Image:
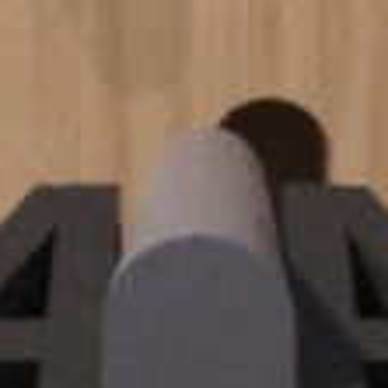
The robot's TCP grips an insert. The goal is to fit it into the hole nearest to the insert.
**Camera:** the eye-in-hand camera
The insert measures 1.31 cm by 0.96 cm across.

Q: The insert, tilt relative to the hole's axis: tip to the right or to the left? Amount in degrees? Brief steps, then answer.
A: Tip at [207, 204]
50 mm back along its center line: [203, 282]
If it were straight, that would be at [209, 282]
The difference has a component of 6.2 px to the left
At about 15.76 px/mm, that's 6.2 / 15.76 = 0.4 mm
Its tail end leans asin(0.4 / 50) = 0° that way
Final answer: 0°
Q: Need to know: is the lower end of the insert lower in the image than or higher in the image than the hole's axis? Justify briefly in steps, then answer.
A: Tip at [207, 204], hole at [269, 180]
Gap along the axis ≈ 10.8 mm
Pushed straight in, it lands at [207, 192]
Its miss has a component of 11.7 px toward the bottom of the picture
Scale that way ≈ 11.07 px/mm
Offset = 11.7 / 11.07 = 1.1 mm
Final answer: lower
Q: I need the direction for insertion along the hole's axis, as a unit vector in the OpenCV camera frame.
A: [-0.03, -0.22, 0.97]
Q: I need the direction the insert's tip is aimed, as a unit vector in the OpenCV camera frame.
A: [-0.03, -0.22, 0.98]
